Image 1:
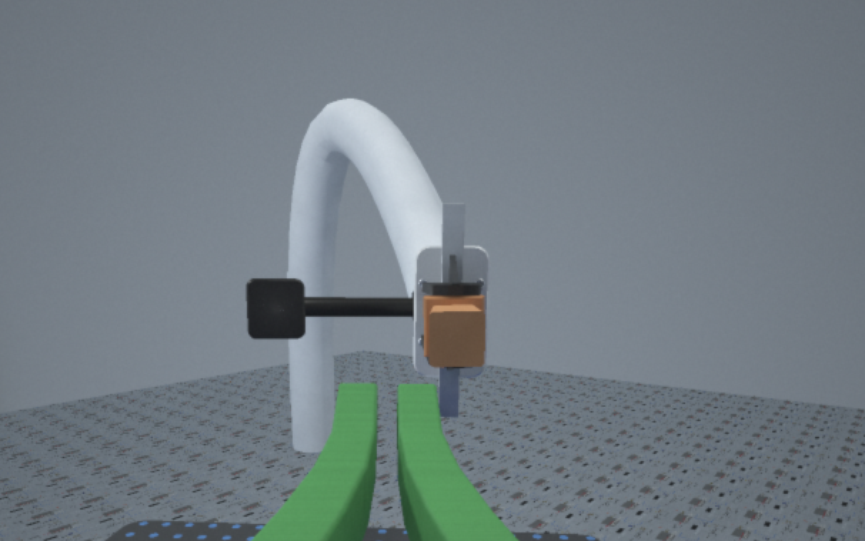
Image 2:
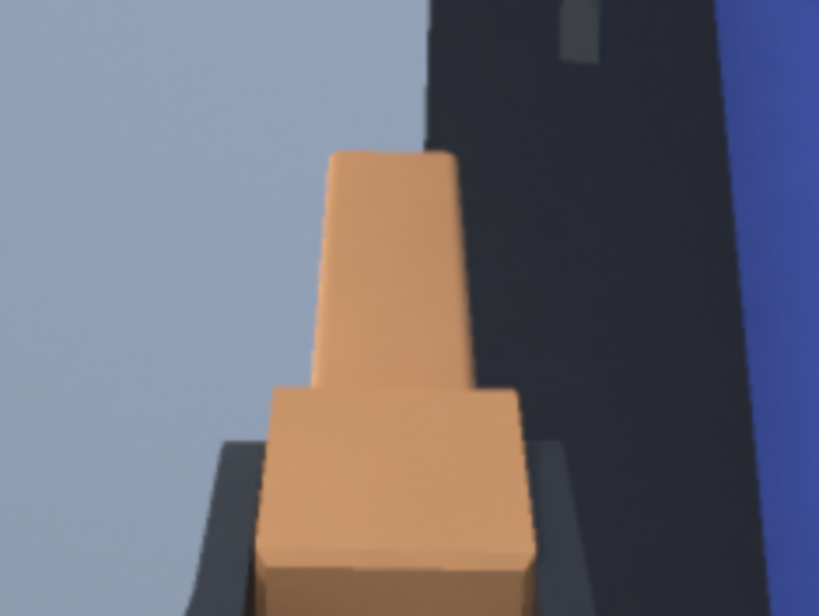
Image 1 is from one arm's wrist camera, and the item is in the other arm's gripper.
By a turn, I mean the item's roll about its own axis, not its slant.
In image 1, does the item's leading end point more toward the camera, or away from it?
Toward

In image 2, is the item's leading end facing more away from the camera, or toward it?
Away

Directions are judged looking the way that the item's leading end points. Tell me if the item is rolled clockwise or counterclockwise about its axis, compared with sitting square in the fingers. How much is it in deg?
Clockwise, 1°

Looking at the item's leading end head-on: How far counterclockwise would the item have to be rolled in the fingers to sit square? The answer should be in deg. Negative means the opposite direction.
-1
